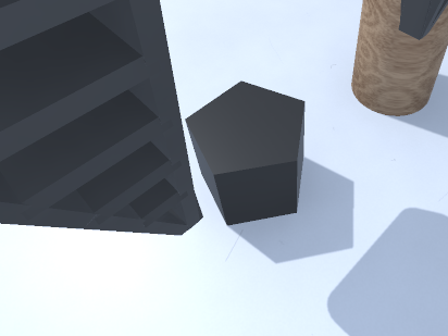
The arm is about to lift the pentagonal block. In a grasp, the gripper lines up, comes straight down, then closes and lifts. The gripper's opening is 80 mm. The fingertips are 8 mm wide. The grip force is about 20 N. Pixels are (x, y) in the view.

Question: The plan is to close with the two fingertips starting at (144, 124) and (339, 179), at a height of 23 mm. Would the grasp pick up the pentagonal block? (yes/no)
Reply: yes
